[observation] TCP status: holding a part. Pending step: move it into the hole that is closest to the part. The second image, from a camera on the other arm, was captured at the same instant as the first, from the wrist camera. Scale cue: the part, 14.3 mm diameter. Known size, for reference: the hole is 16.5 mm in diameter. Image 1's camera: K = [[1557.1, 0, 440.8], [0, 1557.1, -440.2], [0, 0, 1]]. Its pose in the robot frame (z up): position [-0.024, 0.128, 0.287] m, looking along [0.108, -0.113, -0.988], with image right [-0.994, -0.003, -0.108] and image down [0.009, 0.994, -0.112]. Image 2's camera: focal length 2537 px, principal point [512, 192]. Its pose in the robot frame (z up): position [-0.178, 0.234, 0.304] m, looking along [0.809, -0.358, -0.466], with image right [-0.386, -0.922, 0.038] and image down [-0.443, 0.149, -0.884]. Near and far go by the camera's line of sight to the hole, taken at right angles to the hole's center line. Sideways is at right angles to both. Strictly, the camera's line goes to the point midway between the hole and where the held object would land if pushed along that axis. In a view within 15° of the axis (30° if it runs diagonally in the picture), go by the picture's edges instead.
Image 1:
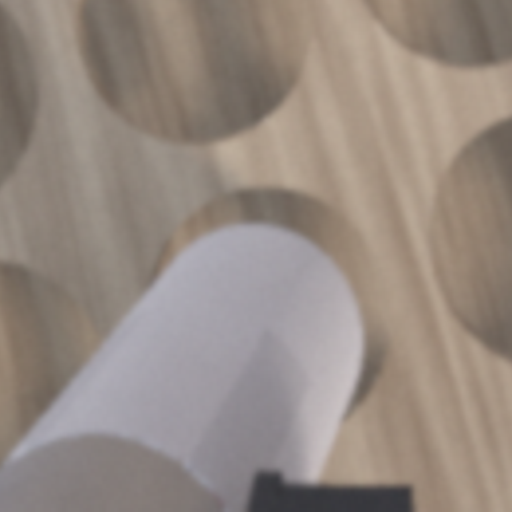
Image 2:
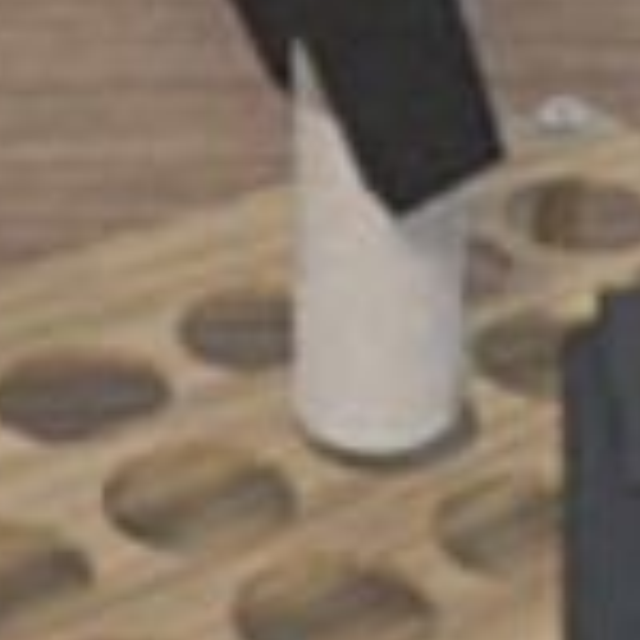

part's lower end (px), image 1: [255, 335]
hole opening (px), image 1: [267, 315]
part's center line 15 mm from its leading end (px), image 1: [194, 437]
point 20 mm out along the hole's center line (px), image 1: [186, 452]
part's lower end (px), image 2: [376, 409]
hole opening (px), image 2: [388, 421]
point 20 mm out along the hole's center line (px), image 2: [392, 223]
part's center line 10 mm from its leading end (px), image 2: [378, 311]
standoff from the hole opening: 1 mm
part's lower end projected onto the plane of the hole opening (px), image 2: [376, 420]
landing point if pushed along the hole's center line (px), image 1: [259, 329]
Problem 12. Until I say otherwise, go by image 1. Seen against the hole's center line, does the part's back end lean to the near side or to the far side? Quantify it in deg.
0 degrees
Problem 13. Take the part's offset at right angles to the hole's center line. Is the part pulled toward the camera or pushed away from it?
pushed
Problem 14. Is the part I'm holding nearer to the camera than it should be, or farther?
It's farther than it should be.
